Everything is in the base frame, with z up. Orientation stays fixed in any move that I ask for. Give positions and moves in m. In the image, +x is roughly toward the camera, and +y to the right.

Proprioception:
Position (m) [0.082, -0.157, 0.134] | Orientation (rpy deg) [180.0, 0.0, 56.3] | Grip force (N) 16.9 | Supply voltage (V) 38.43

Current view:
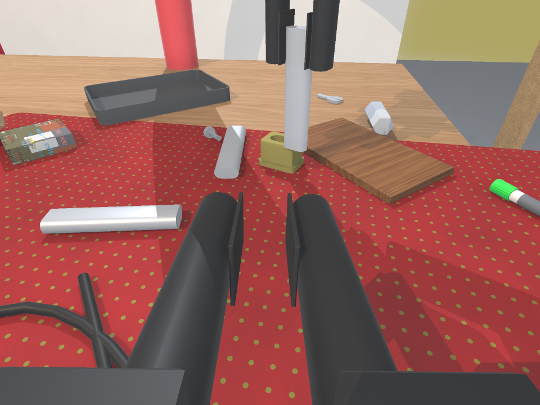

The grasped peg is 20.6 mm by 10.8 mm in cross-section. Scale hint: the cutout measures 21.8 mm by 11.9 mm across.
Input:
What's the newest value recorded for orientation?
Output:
[180.0, 0.0, 56.3]
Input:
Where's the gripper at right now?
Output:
[0.082, -0.157, 0.134]
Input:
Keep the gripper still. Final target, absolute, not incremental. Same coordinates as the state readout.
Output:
[0.082, -0.157, 0.134]
